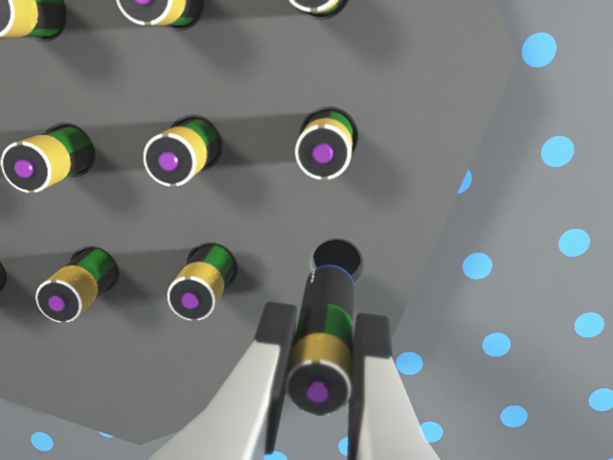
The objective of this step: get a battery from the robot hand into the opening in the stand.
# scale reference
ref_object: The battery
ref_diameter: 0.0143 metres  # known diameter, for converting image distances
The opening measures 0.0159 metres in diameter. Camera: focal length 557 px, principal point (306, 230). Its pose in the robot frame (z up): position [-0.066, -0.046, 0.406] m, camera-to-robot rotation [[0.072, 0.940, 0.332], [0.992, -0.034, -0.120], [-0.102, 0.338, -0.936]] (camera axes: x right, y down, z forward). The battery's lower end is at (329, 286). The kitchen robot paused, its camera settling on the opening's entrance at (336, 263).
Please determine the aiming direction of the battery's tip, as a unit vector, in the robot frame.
[-0.01, -0.01, -1.00]
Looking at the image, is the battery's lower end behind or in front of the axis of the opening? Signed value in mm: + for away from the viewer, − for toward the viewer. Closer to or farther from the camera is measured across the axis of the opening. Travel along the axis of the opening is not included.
1.1
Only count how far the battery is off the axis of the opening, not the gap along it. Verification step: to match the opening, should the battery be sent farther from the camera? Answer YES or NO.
NO
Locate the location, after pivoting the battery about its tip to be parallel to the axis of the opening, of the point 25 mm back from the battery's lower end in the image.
(323, 328)
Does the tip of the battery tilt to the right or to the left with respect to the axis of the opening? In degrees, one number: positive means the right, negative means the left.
-1
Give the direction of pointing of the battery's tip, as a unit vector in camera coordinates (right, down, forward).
[0.09, -0.35, 0.93]
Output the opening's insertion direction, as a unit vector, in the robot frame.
[0.00, 0.00, -1.00]
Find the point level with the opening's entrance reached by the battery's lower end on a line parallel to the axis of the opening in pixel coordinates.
(332, 266)
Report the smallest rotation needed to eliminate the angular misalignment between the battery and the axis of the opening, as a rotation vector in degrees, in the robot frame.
[1, -1, 0]
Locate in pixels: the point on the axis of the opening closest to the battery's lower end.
(333, 283)
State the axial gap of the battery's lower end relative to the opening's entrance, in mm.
14.9
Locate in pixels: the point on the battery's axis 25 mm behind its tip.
(324, 329)
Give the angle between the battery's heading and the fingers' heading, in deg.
0
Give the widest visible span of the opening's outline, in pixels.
49
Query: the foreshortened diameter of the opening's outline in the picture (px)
45
